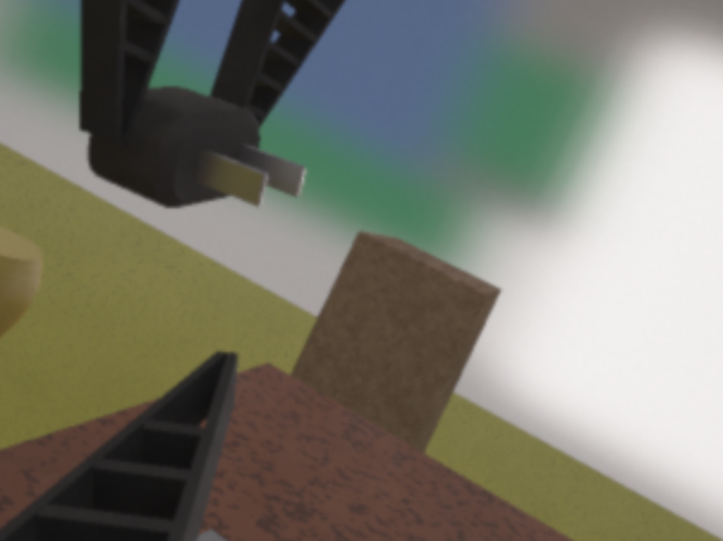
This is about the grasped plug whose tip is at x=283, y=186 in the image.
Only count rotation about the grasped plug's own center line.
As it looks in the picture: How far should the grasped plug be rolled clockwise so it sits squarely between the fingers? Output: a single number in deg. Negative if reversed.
18
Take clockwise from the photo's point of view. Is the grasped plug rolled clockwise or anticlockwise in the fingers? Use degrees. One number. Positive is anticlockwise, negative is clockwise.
18
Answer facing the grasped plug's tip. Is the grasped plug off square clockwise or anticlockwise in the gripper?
anticlockwise
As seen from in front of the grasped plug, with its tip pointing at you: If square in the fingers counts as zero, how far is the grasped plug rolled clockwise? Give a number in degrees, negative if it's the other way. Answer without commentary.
-18
